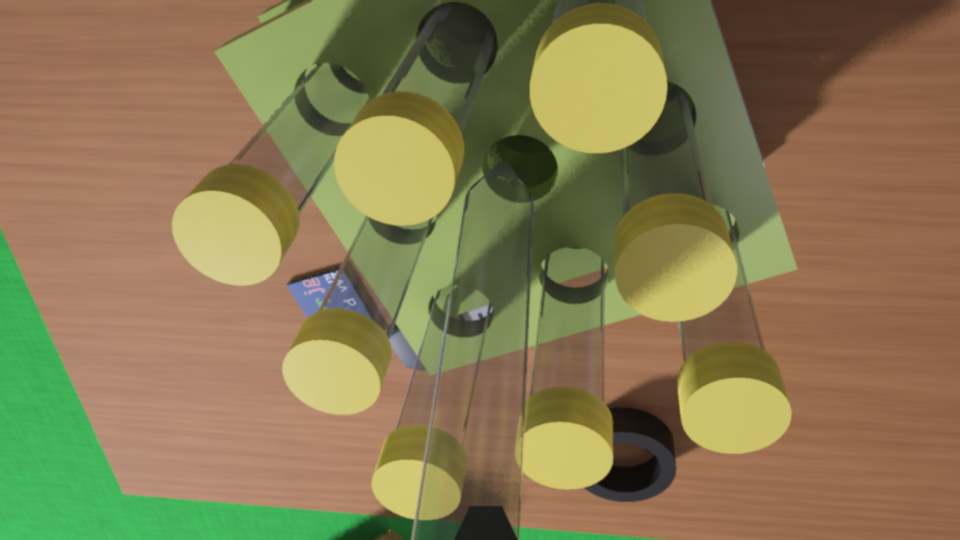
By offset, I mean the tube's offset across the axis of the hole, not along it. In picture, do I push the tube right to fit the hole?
Yes
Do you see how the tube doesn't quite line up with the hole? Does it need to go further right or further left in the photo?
It needs to go further right.
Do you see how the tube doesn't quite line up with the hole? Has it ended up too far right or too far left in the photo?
It's ended up too far left.
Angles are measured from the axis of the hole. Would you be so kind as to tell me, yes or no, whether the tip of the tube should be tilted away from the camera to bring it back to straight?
Yes
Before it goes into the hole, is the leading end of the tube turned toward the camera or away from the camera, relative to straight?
toward
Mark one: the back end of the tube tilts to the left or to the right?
right
